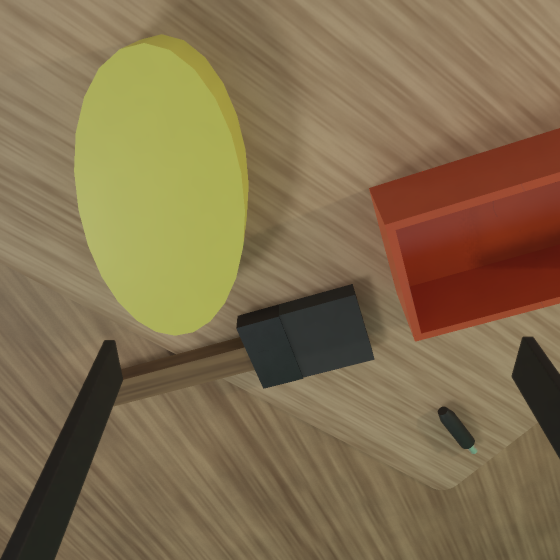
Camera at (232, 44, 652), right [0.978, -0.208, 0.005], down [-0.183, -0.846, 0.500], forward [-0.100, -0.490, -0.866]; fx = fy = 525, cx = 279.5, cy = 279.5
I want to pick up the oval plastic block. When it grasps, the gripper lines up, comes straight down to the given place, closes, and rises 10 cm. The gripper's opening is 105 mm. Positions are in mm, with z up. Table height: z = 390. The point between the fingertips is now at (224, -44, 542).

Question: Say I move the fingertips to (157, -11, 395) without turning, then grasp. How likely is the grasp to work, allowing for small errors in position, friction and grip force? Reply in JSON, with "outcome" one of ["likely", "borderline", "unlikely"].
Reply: {"outcome": "likely"}

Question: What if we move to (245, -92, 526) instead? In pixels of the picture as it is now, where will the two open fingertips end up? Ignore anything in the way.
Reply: (243, 431) and (559, 428)

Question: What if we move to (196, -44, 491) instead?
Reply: (81, 282) and (377, 279)

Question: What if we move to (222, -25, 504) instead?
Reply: (124, 237) and (462, 235)
